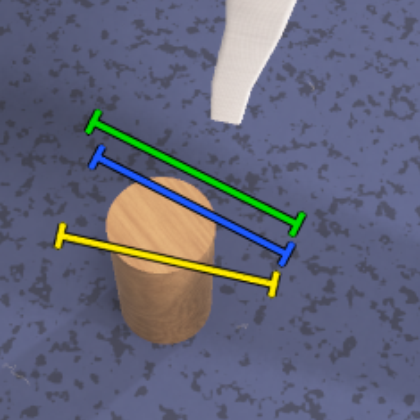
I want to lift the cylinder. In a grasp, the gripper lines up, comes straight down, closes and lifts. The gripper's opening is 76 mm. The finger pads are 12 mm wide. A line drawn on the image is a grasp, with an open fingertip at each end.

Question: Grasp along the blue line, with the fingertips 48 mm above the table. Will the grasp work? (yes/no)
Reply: no
